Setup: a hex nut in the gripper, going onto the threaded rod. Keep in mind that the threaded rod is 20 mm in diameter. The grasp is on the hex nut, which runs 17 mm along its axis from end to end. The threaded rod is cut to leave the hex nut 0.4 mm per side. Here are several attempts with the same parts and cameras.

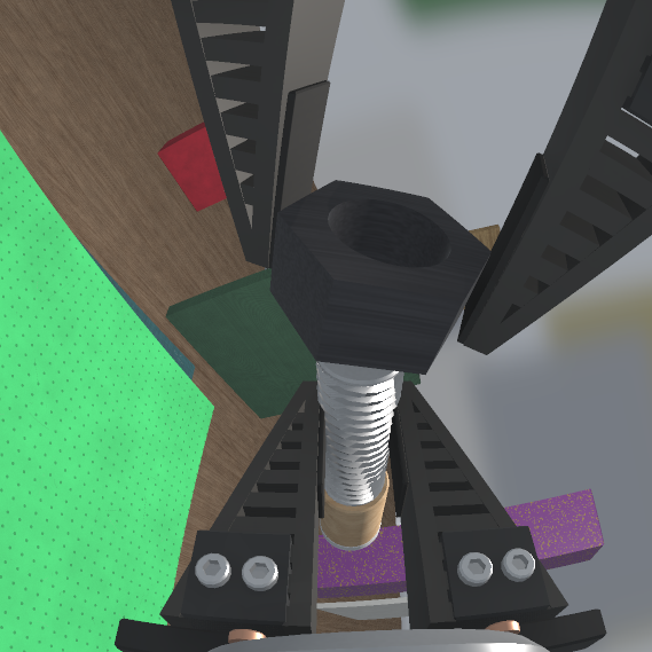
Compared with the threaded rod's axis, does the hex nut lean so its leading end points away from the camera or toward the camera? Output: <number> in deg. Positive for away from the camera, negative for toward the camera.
+3
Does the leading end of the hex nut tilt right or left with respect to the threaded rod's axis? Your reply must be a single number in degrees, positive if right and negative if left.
-10
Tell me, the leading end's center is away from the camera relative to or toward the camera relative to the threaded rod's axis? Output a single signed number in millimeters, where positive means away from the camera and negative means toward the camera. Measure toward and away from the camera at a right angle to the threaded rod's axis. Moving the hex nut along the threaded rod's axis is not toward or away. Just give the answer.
-1.8
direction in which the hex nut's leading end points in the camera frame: [-0.17, 0.58, 0.80]

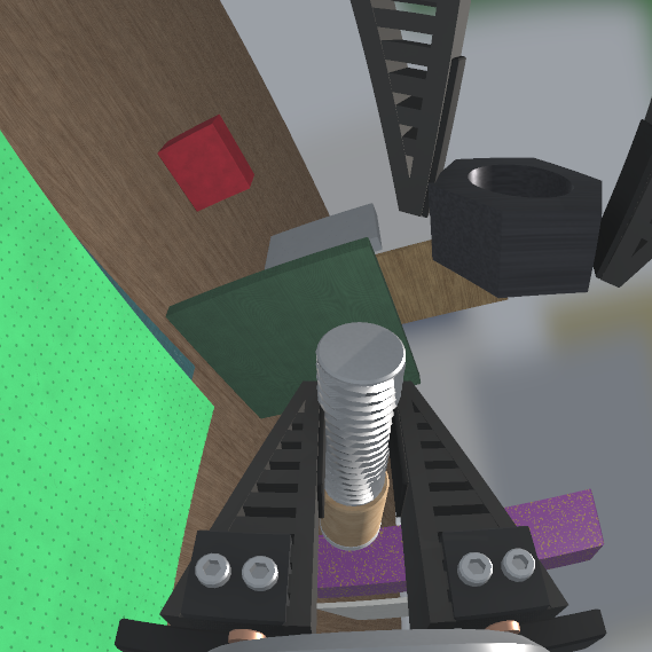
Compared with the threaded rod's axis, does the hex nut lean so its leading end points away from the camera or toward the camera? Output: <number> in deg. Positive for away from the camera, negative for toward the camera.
-1
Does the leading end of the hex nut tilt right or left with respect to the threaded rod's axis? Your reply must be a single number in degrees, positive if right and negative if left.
+10
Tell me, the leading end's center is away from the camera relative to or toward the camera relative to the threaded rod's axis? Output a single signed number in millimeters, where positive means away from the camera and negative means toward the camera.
+18.3
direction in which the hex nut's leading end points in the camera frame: [0.17, 0.67, 0.72]

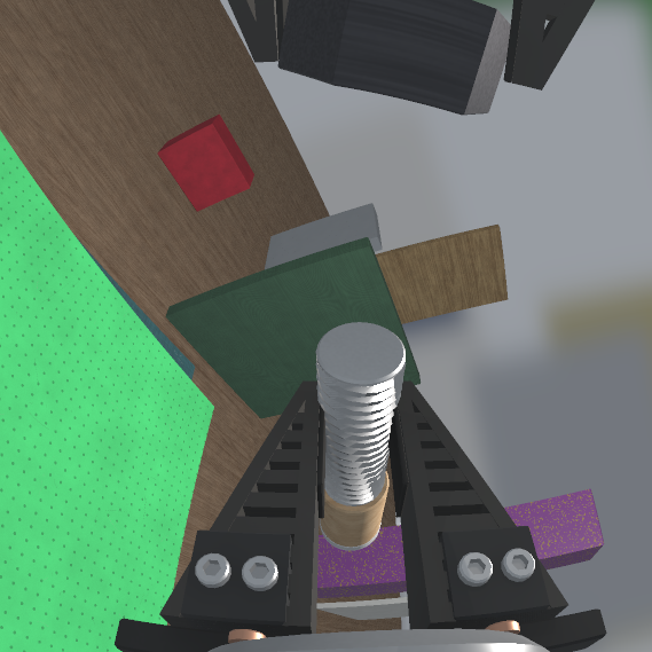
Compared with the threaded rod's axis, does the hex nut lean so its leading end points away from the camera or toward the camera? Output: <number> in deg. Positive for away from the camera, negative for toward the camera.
-2
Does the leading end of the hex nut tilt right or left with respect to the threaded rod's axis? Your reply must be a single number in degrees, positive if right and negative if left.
-10
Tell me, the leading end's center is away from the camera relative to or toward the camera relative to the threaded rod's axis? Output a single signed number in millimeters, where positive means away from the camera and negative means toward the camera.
+11.2
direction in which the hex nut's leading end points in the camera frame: [-0.18, 0.64, 0.74]
